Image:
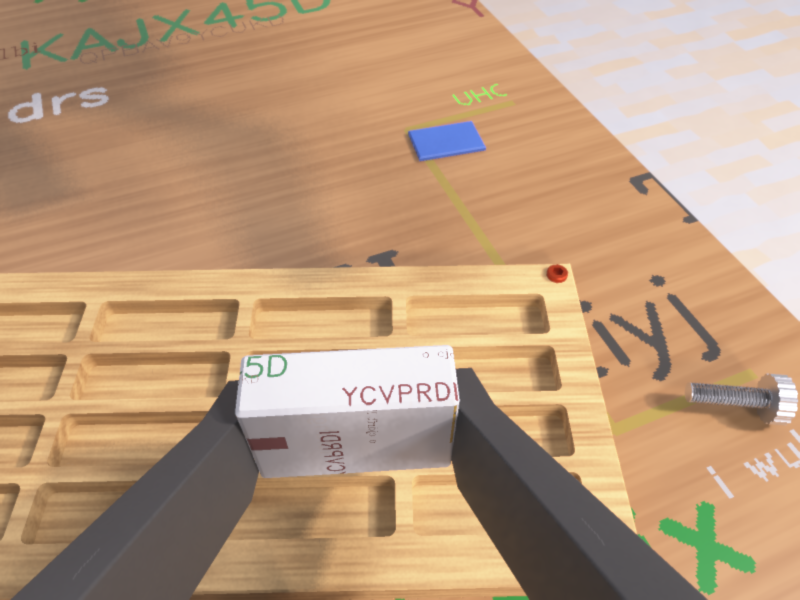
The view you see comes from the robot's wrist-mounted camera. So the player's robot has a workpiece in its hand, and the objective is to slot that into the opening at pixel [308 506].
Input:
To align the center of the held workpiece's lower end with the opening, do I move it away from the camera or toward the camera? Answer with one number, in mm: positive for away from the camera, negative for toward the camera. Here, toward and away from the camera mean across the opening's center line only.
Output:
-1.0
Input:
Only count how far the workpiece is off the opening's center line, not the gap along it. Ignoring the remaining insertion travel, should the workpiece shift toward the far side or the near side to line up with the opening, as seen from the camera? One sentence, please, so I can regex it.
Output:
It should shift toward the near side.
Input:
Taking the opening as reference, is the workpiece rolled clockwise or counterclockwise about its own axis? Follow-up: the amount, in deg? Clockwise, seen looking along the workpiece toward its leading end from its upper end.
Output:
2.4° counterclockwise
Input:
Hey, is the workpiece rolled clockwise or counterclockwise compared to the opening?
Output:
counterclockwise
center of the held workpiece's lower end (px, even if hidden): (355, 445)
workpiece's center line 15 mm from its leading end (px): (351, 413)
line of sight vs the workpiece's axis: 26.3°
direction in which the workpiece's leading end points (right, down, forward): [0.00, 0.62, 0.78]
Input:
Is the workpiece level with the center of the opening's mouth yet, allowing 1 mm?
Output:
no
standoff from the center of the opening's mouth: 25.0 mm
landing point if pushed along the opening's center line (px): (361, 489)
